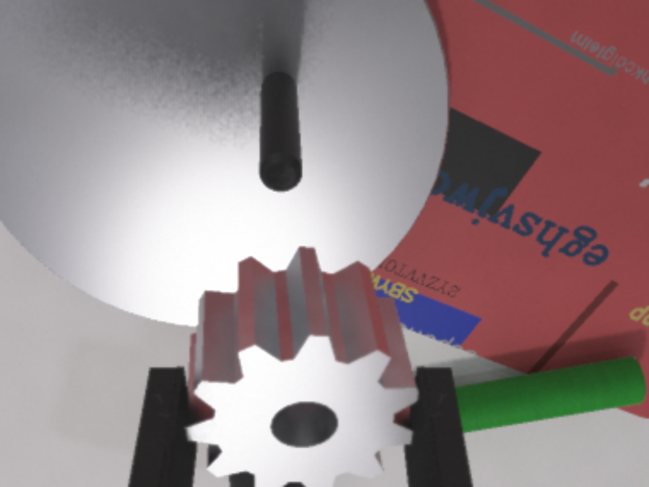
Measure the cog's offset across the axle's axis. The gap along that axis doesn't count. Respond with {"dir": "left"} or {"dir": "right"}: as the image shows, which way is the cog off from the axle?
{"dir": "right"}
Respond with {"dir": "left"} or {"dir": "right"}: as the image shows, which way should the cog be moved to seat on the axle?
{"dir": "left"}
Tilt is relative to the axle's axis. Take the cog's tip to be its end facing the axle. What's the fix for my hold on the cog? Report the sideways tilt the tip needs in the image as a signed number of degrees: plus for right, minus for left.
2°
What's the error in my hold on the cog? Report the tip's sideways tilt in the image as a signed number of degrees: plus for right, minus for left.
-2°
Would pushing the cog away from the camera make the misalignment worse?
Yes
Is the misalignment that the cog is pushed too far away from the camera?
Yes
